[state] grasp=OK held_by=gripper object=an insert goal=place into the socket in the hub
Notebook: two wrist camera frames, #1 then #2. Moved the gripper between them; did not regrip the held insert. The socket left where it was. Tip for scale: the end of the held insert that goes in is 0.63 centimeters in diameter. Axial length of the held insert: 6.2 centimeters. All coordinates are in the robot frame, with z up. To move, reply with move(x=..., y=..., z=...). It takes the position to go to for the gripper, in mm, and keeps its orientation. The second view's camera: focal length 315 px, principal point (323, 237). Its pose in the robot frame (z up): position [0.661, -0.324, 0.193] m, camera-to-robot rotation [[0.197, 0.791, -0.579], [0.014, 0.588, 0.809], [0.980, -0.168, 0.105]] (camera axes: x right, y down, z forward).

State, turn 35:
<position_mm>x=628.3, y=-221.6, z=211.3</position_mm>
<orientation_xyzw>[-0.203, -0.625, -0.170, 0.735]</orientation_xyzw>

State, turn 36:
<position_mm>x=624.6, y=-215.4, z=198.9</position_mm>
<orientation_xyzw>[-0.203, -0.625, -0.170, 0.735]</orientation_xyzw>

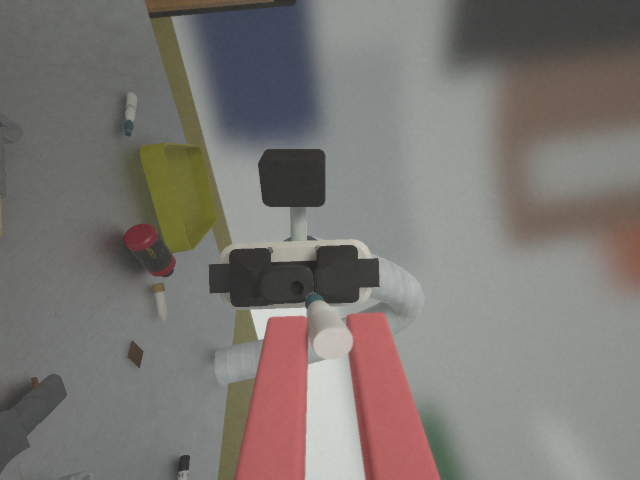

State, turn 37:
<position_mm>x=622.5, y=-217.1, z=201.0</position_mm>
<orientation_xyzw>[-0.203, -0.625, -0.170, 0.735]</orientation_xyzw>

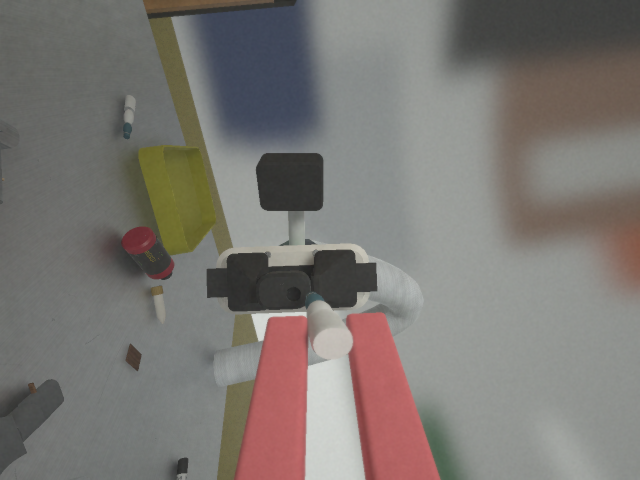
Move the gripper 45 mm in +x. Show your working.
Now at x=622.5, y=-217.1, z=201.0
Move by x=45.0, y=0.0, z=0.0
x: 622.5 + 45.0 = 667.5
y: -217.1 + 0.0 = -217.1
z: 201.0 + 0.0 = 201.0
Answer: move(x=667.5, y=-217.1, z=201.0)
